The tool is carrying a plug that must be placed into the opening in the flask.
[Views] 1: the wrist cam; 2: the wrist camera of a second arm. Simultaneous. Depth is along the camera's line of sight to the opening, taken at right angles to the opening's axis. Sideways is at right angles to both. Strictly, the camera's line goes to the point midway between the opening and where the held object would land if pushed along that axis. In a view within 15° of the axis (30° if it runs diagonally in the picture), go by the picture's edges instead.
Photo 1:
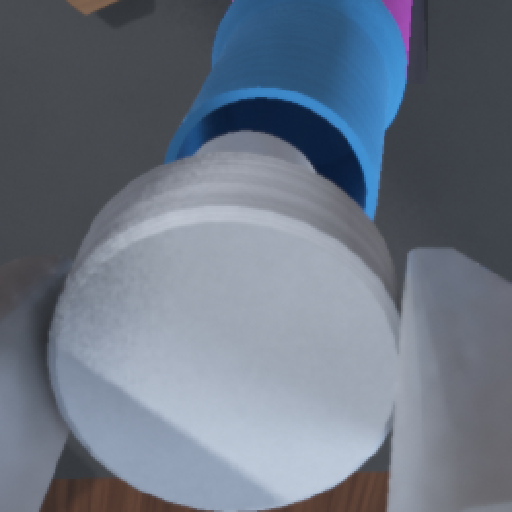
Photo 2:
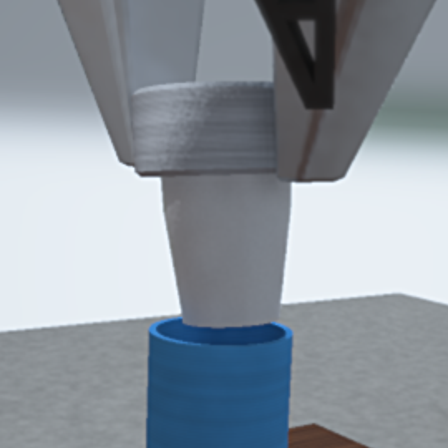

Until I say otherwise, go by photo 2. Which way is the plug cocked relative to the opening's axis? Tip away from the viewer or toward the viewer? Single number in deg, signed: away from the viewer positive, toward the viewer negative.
-3.6
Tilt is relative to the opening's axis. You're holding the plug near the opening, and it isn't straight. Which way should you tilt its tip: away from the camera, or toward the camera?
away
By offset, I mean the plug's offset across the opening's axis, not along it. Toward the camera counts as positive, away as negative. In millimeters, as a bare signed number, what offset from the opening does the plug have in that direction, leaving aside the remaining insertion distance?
1.2
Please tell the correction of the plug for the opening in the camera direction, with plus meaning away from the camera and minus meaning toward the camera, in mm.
+1.2 mm
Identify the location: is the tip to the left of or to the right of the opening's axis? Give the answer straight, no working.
Right
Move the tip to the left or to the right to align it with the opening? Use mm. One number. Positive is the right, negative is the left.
-1.8
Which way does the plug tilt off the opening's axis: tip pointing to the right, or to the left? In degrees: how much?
4.2° right
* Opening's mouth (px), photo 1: (270, 192)
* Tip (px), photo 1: (250, 201)
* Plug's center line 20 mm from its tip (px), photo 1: (243, 271)
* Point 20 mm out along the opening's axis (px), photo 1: (247, 260)
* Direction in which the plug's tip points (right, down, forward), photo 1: [-0.11, -0.51, 0.85]
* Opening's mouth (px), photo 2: (221, 330)
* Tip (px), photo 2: (231, 319)
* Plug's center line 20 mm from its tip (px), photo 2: (227, 213)
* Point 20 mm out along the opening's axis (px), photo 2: (225, 224)
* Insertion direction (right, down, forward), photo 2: [-0.05, 0.99, 0.15]
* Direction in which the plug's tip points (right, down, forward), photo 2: [0.03, 1.00, 0.09]
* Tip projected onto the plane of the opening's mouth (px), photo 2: (230, 331)
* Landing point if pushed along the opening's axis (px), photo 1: (253, 194)
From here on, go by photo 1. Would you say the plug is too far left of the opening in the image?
Yes
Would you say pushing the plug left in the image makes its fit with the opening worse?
Yes
